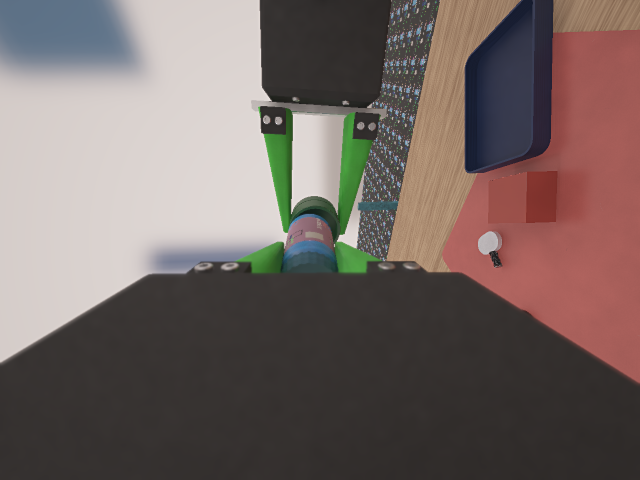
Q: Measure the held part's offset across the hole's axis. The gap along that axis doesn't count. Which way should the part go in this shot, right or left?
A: It should go right.
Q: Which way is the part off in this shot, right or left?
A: It's off to the left.
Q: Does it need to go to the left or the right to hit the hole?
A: right
